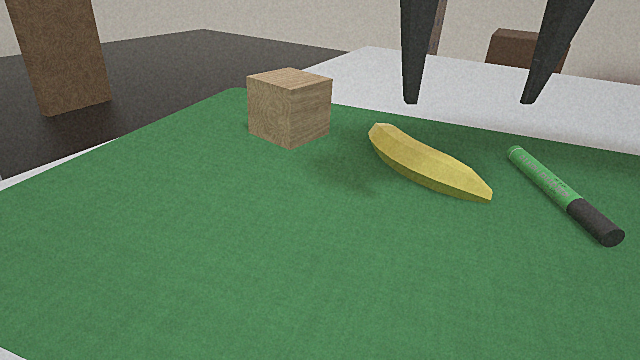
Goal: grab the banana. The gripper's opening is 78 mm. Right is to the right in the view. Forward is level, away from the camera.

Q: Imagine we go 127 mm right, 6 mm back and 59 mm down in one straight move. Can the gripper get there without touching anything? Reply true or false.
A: true
